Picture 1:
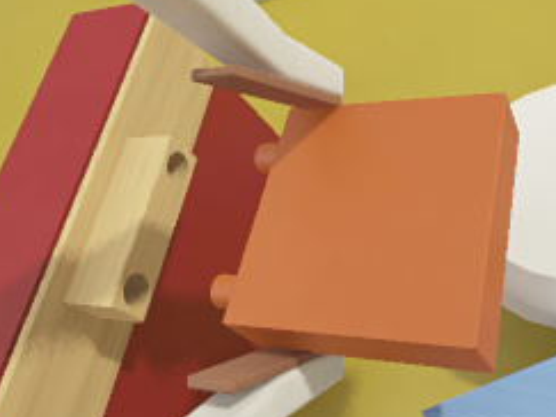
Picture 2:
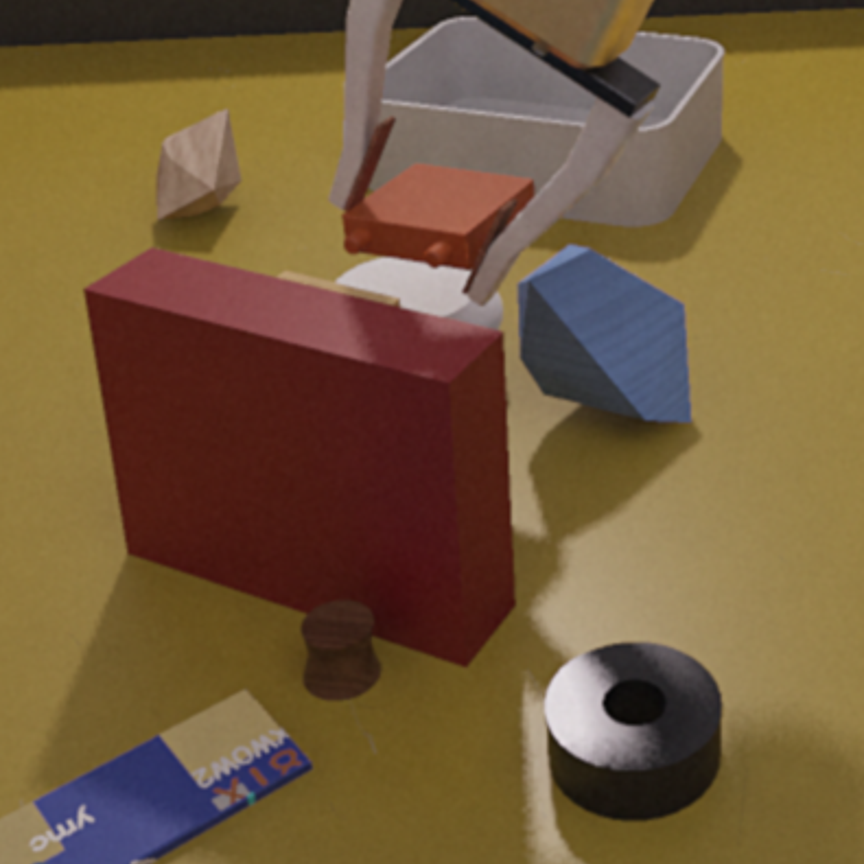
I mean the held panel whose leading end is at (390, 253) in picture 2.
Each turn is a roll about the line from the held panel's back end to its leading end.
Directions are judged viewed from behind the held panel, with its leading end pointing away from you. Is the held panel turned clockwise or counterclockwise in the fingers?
Clockwise
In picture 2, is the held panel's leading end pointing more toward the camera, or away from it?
Toward
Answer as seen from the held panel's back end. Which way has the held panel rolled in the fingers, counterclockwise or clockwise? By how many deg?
Clockwise, 28.8°
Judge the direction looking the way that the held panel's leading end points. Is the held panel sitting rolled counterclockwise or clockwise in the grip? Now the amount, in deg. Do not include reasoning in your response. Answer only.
Clockwise, 28.8°
